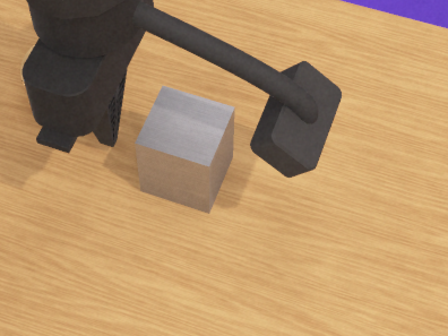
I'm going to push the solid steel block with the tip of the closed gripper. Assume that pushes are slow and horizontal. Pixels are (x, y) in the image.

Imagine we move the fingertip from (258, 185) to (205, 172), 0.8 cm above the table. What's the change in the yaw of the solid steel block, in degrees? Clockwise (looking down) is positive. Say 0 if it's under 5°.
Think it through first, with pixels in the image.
In the image, it goes mostly left.
The center of mass is at (186, 150). Projected to the push's height, it's at (187, 167).
The push's line passes through the center of mass.
Pushing left, through the center of mass, slides it with almost no turn.
Answer: 0
